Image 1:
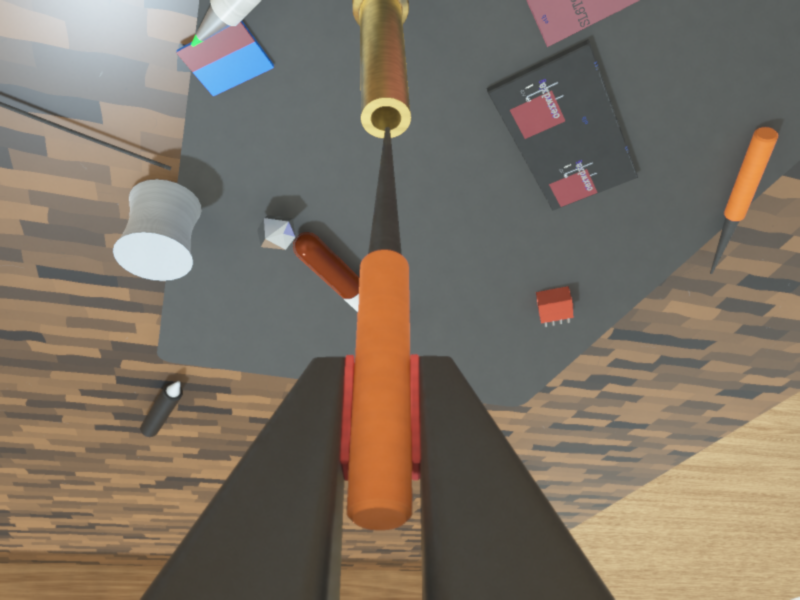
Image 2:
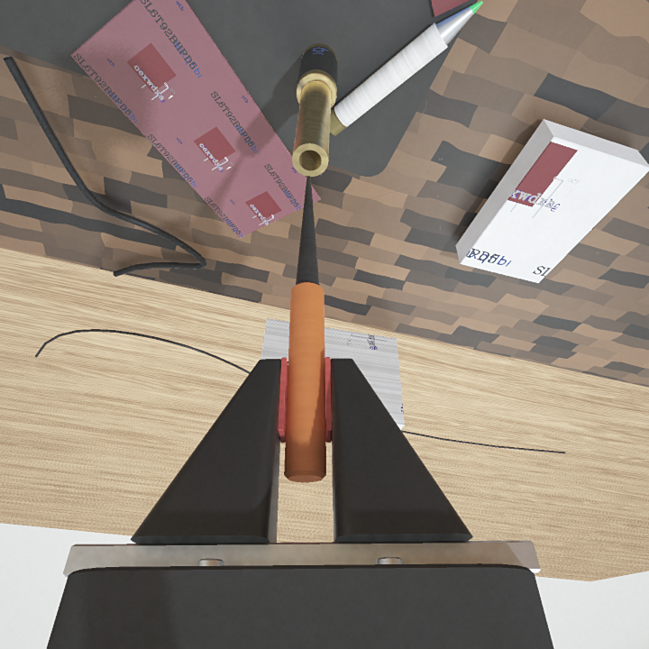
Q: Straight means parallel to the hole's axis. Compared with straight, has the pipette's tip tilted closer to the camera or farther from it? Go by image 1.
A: Farther from the camera.
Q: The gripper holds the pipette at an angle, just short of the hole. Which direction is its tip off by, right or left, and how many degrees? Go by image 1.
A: Right, 2 degrees
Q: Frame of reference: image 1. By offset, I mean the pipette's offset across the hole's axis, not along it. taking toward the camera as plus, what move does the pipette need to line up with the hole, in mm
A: -2 mm
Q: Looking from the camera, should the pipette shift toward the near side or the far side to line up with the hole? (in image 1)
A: Far side
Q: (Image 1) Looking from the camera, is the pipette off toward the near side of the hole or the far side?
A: Near side
